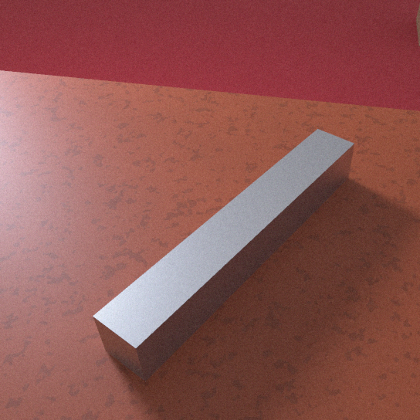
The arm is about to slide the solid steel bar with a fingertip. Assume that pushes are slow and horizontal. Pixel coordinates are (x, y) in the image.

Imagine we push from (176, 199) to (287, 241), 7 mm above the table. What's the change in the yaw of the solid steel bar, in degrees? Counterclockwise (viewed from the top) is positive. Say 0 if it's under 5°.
-32

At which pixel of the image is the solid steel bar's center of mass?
(246, 232)

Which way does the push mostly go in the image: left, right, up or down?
right
